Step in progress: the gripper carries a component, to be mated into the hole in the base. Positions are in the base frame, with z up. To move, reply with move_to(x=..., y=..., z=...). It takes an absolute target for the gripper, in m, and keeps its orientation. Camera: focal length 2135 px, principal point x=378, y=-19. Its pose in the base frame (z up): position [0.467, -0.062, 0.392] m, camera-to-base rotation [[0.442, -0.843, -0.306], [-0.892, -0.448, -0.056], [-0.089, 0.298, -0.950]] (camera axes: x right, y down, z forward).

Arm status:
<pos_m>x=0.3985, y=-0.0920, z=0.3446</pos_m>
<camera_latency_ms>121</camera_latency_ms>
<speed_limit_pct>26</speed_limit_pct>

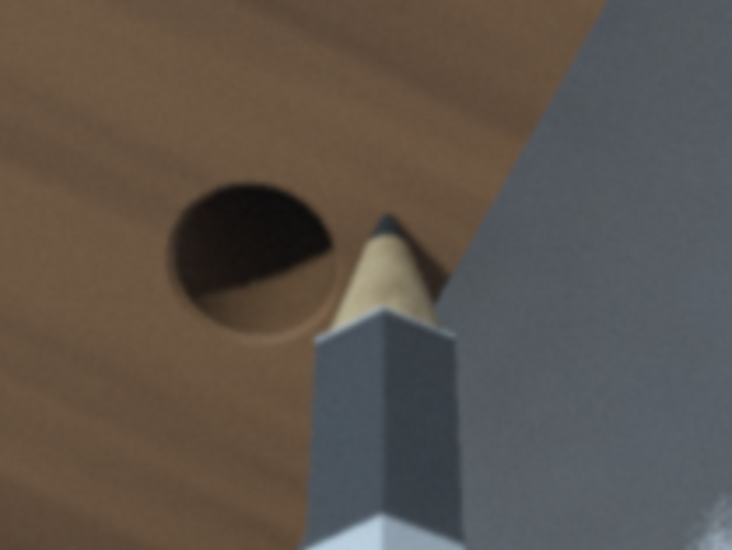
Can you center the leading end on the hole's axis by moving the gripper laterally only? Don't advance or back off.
move_to(x=0.3913, y=-0.0857, z=0.3446)

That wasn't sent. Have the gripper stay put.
move_to(x=0.3985, y=-0.0920, z=0.3446)
